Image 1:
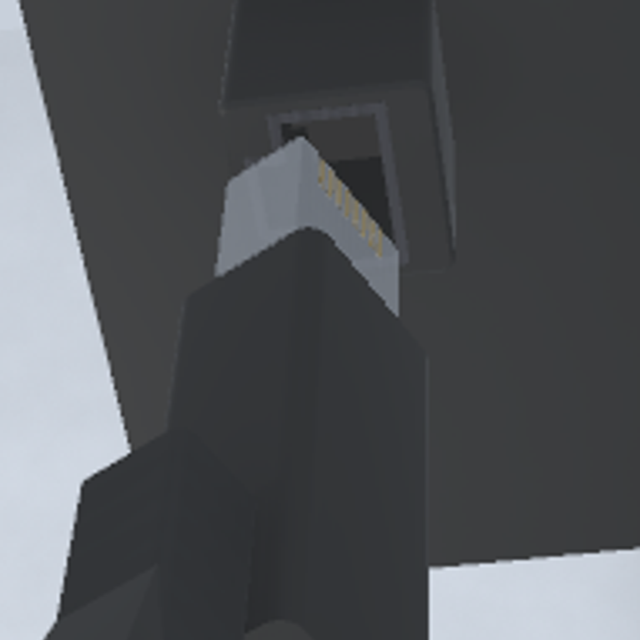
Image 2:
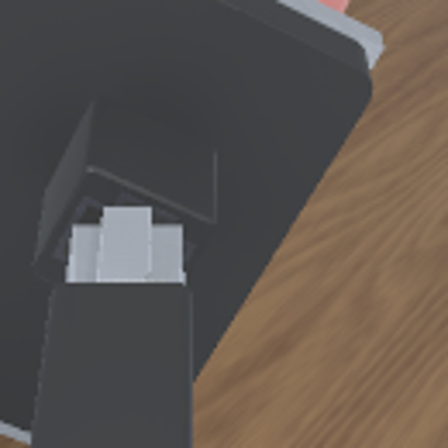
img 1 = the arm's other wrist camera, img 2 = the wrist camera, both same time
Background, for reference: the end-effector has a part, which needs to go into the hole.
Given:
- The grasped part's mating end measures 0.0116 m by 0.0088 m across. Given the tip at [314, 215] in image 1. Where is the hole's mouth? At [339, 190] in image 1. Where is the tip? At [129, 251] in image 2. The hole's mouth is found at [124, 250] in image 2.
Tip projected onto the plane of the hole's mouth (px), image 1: [315, 194]
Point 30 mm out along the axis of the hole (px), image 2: [111, 414]
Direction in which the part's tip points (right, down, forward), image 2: [0.00, -0.61, 0.79]
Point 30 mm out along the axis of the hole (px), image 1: [326, 433]
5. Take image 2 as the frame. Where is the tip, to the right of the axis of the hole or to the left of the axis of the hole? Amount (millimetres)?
1 mm right
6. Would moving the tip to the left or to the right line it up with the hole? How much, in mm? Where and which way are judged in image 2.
1 mm left
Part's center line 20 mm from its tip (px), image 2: [121, 357]
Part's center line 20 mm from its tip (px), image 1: [303, 373]
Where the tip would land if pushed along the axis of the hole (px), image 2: [130, 237]
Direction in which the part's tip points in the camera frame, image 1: [0.00, -0.61, 0.79]
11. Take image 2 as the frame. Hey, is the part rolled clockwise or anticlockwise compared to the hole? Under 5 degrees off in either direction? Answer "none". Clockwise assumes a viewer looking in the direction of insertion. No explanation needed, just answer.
Anticlockwise
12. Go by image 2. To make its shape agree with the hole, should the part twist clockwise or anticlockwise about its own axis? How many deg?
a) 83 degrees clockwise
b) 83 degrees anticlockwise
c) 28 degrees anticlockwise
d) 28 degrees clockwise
d
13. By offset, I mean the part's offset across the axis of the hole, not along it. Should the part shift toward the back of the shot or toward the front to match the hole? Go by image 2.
Toward the back
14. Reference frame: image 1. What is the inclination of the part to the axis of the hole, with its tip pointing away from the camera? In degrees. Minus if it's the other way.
0
